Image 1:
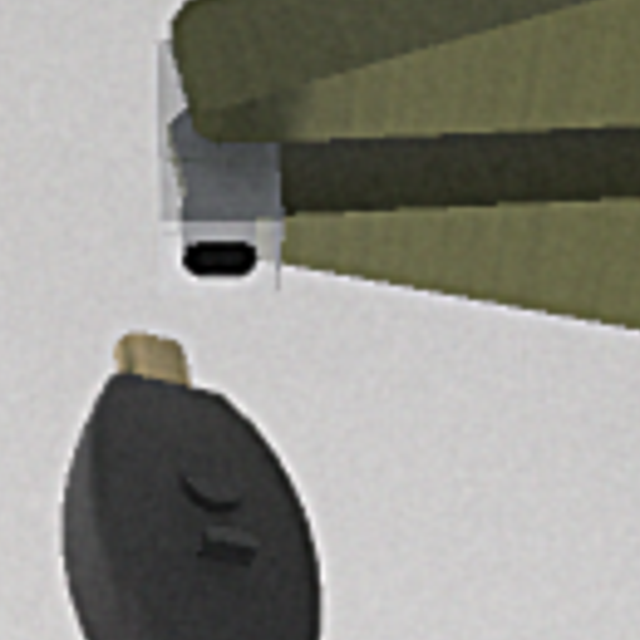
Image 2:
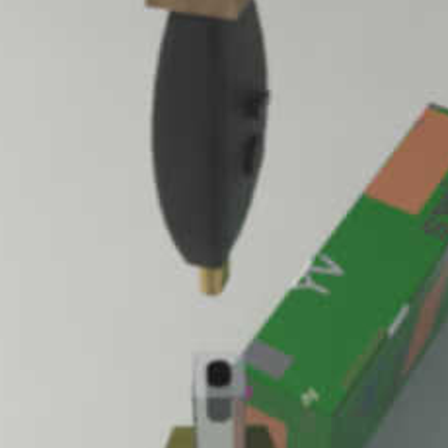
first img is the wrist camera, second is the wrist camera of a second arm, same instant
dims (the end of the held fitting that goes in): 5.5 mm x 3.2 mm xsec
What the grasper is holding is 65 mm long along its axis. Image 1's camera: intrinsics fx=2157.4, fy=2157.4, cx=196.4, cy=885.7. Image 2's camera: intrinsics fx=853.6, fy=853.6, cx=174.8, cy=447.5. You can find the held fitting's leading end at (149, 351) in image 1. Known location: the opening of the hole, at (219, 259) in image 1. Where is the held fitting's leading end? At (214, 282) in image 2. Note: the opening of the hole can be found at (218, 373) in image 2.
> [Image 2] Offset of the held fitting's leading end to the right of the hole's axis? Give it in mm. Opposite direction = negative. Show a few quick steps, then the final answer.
Tip at (214, 282), hole at (218, 373)
Gap along the axis ≈ 10.5 mm
Pushed straight in, it lands at (216, 347)
Its miss has a component of 1.7 px to the left
Scale that way ≈ 7.49 px/mm
Offset = 1.7 / 7.49 = 0.2 mm
So: -0.2

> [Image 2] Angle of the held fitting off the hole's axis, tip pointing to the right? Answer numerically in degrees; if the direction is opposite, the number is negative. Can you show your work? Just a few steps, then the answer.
Tip at (214, 282)
30 mm back along its center line: (210, 52)
If it were straight, that would be at (208, 36)
The difference has a component of 0.7 px to the right
At about 9.95 px/mm, that's 0.7 / 9.95 = 0.1 mm
Its tail end leans asin(0.1 / 30) = 0° that way
So: 0

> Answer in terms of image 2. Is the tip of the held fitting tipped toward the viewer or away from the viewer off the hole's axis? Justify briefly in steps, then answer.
Tip at (214, 282)
30 mm back along its center line: (210, 52)
If it were straight, that would be at (208, 36)
The difference has a component of 13.6 px toward the viewer
At about 3.83 px/mm, that's 13.6 / 3.83 = 3.6 mm
Its tail end leans asin(3.6 / 30) = 7° that way, so its tip points away from the viewer
So: away

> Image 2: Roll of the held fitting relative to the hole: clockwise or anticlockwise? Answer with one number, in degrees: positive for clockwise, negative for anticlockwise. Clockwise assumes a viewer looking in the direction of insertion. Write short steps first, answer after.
Across its tip, its midline runs from (203, 280) to (226, 285)
Matched to the hole, that would run from (202, 283) to (227, 282)
So it's rolled about 20° clockwise
So: +20

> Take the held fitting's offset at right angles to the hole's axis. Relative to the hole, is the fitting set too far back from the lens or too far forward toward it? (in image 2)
Too far back from the lens, 5.5 mm.

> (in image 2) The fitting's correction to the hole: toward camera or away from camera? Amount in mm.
Toward camera, 5.5 mm.
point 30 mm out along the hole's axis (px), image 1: (233, 538)
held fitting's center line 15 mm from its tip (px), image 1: (177, 492)
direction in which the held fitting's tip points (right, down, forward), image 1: [-0.14, -0.79, 0.59]
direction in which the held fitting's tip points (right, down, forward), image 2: [0.05, 0.61, 0.79]
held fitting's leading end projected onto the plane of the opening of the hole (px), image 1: (147, 261)
